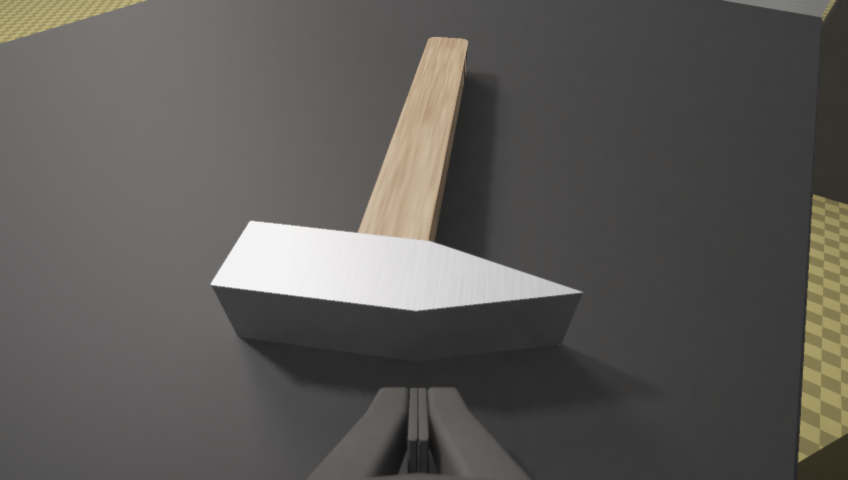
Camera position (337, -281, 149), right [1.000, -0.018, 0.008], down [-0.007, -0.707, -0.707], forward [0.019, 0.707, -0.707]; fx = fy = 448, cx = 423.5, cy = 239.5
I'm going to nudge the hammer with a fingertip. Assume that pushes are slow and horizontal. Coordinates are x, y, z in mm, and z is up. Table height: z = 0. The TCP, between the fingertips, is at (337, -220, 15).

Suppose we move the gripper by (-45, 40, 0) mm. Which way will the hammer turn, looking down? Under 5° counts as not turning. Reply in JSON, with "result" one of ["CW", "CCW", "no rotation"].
{"result": "CW"}

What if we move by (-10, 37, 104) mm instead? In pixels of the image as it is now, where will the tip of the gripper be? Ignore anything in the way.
(367, 2)
